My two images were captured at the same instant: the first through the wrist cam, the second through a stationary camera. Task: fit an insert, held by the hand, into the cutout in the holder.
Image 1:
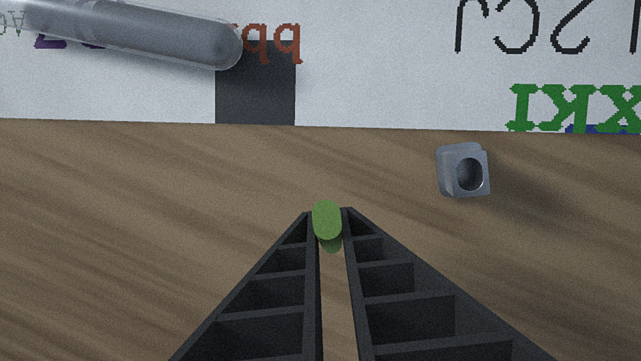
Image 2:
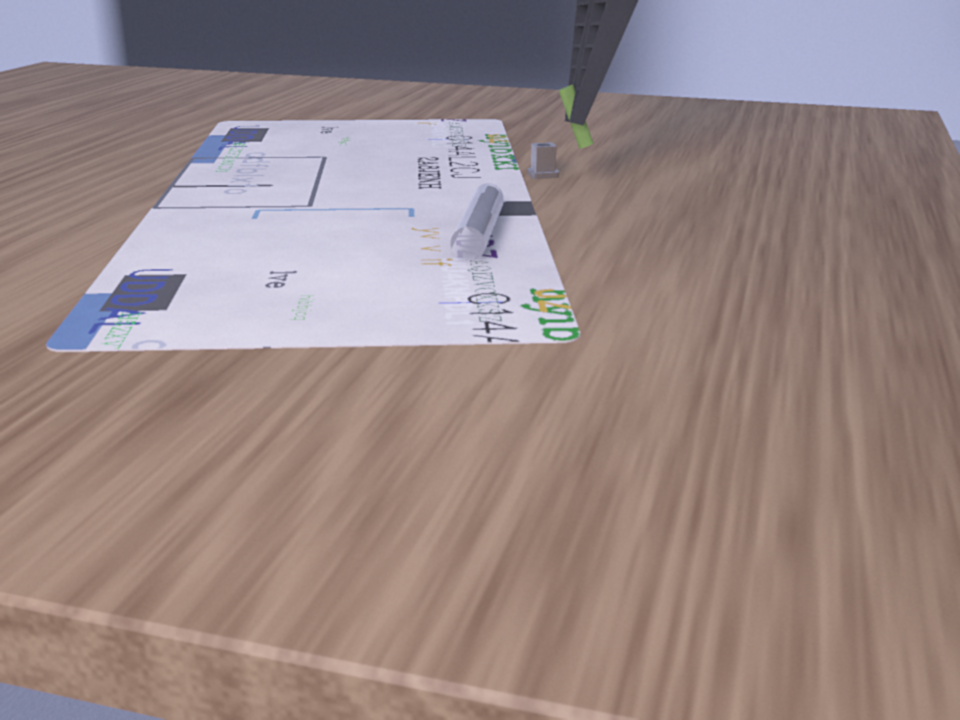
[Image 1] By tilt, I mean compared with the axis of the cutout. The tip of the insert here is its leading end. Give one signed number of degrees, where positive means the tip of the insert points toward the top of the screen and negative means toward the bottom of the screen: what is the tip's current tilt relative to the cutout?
-21.1
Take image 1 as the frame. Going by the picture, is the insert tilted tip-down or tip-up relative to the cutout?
tip-down
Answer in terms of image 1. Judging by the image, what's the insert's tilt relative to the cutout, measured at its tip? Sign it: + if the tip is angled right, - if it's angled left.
-4.9°
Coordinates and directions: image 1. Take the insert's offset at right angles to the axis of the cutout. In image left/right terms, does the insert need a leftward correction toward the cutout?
No
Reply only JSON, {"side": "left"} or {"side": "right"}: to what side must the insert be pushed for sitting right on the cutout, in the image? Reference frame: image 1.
{"side": "right"}
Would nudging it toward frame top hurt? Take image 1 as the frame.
No
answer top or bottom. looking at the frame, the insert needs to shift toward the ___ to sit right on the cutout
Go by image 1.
top
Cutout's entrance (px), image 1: [469, 174]
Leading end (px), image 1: [331, 238]
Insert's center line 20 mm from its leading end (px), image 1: [328, 228]
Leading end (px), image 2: [586, 145]
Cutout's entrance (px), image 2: [543, 144]
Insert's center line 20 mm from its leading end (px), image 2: [574, 111]
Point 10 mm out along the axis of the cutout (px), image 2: [544, 127]
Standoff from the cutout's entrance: 7.9 mm
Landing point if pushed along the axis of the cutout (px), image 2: [585, 159]
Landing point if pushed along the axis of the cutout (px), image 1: [334, 232]
